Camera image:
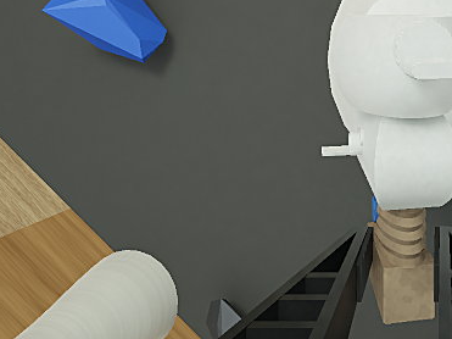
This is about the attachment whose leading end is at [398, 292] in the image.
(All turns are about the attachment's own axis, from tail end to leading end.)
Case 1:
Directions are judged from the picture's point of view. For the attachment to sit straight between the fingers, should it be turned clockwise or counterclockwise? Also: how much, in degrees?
13° clockwise
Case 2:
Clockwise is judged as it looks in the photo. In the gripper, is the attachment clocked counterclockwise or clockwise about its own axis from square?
counterclockwise
